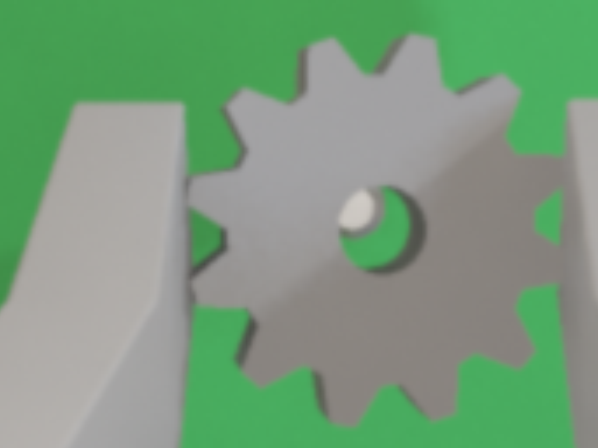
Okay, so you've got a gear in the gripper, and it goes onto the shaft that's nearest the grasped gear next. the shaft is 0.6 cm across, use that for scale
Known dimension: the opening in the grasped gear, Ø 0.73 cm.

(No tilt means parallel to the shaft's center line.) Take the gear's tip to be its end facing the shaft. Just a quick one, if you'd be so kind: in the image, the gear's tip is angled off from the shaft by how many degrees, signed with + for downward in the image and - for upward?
+4°
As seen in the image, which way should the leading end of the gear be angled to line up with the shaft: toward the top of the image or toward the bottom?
top
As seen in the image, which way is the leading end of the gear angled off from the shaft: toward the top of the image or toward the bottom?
bottom
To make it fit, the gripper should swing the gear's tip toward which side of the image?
Right
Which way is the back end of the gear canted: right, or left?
It's canted right.
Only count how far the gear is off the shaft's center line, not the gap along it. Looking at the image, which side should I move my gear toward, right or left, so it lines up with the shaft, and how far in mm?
Left, 1.3 mm
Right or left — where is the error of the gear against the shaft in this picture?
Right
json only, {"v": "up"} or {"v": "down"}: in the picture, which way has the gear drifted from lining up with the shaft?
{"v": "down"}
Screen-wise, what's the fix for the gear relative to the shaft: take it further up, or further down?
Take it further up on the screen.
